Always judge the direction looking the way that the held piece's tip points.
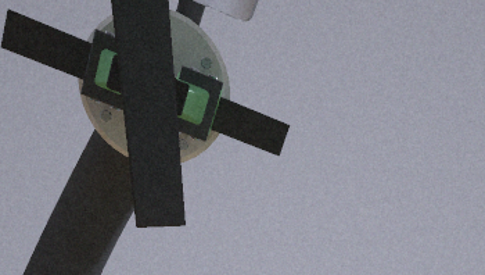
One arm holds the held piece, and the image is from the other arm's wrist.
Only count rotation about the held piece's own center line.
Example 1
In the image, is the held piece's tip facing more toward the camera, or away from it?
toward
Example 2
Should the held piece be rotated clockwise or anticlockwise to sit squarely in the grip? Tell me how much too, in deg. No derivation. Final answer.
20.6° anticlockwise
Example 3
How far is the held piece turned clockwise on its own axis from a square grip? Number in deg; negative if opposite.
20.6
